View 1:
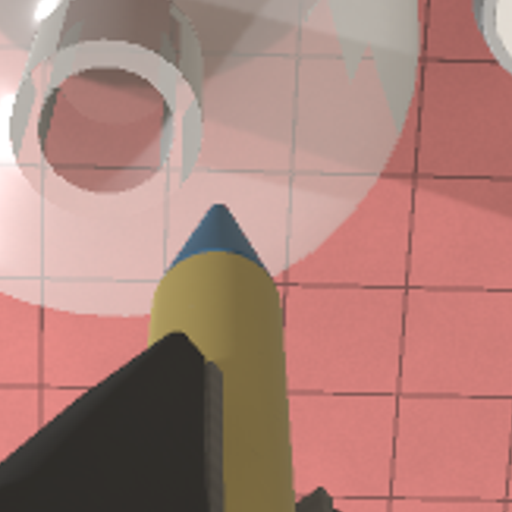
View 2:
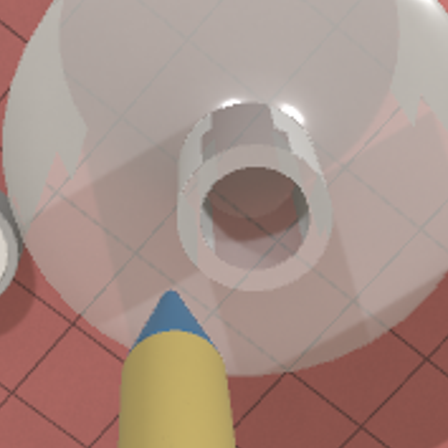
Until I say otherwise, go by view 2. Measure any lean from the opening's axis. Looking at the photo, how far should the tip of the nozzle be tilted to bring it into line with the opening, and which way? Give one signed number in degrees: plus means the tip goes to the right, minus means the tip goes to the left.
2°
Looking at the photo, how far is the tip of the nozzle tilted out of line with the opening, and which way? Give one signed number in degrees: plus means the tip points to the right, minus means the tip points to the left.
-2°
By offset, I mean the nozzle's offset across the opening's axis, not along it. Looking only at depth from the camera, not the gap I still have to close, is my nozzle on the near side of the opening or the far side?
It's on the far side.
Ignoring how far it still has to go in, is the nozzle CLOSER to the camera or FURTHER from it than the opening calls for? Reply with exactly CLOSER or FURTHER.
FURTHER
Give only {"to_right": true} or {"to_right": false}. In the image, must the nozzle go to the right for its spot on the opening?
{"to_right": true}
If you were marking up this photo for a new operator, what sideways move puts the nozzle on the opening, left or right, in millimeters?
Right, 9.8 mm
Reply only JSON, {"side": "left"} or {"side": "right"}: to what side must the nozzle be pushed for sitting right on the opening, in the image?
{"side": "right"}
